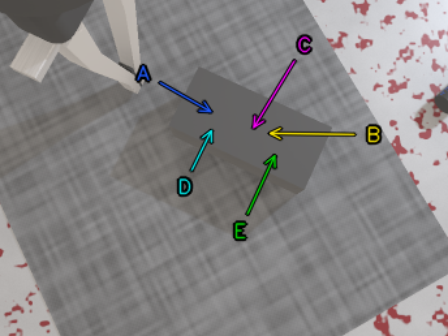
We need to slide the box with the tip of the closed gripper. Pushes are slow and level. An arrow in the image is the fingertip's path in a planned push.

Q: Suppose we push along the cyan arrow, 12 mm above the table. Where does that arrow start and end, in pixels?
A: From [191, 170] to [211, 130]

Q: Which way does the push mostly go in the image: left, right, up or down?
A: up

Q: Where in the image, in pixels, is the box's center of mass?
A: [249, 132]

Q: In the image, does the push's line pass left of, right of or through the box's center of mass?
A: Left of it

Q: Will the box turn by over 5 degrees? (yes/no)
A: yes
